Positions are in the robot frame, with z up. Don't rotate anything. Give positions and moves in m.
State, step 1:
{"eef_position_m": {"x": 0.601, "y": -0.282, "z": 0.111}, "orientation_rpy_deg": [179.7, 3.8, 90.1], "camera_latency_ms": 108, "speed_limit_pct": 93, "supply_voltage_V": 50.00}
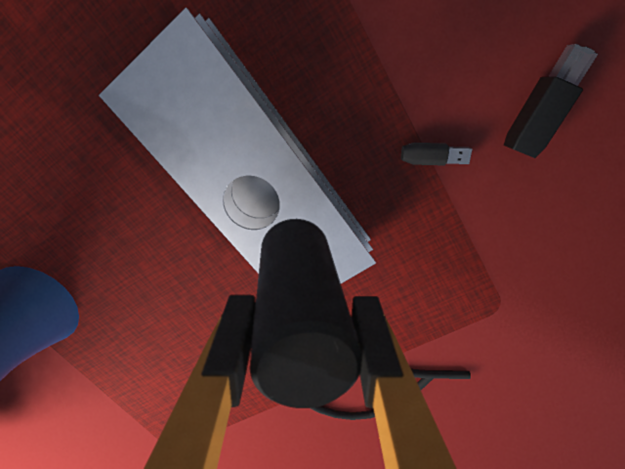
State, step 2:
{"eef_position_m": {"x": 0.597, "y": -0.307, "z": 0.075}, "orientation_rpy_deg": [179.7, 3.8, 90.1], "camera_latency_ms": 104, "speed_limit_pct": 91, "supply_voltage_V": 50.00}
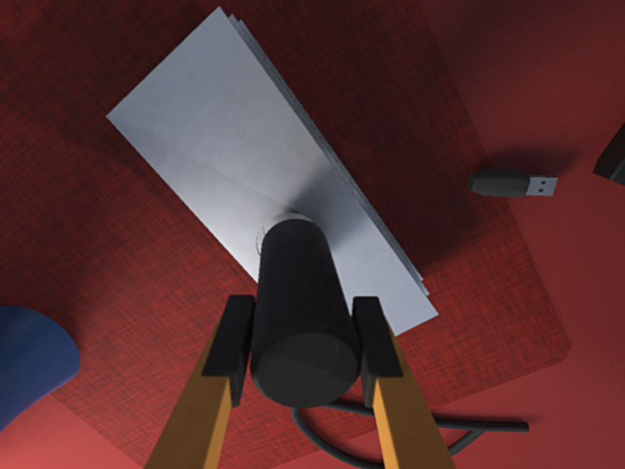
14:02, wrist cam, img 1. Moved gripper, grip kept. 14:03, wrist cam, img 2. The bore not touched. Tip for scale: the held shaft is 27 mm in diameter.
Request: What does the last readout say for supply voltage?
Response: 50.00 V

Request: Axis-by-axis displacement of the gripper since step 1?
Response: {"x": -0.004, "y": -0.025, "z": -0.036}

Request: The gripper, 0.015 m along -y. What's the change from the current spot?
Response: {"x": 0.000, "y": -0.015, "z": 0.000}
